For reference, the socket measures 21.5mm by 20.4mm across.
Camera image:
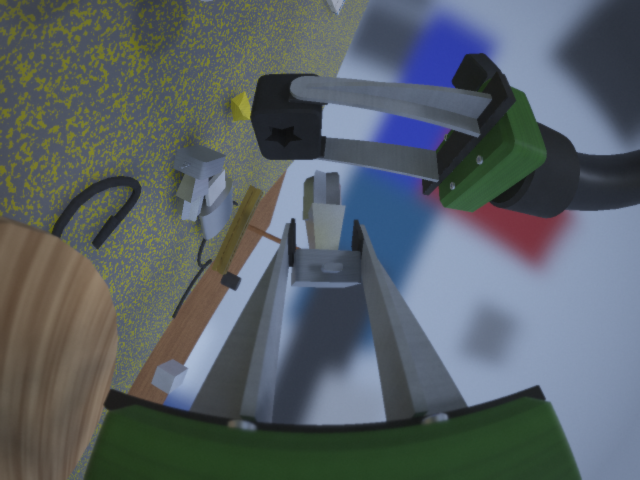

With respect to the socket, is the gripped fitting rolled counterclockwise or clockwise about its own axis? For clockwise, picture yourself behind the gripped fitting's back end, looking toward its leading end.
Clockwise
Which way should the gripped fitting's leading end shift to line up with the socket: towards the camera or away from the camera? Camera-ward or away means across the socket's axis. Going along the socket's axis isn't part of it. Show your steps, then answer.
Leading end at [323, 177], socket at [282, 136]
Gap along the axis ≈ 21.3 mm
Pushed straight in, it lands at [324, 144]
Its miss has a component of 6.6 px away from the camera
Scale that way ≈ 1.03 px/mm
Offset = 6.6 / 1.03 = 6.4 mm
Answer: Towards
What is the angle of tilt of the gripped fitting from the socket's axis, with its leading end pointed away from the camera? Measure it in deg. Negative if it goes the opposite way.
0
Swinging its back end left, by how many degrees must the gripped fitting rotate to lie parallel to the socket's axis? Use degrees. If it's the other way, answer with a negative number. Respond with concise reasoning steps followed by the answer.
Leading end at [323, 177]
50 mm back along its center line: [323, 271]
If it were straight, that would be at [323, 271]
The difference has a component of 0.0 px left
At about 2.09 px/mm, that's 0.0 / 2.09 = 0.0 mm
Its back end leans asin(0.0 / 50) = 0° that way
Answer: 0
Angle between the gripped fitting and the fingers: 45°
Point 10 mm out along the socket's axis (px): [281, 151]
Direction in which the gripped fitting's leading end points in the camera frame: [0.01, -0.97, 0.24]
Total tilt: 0°
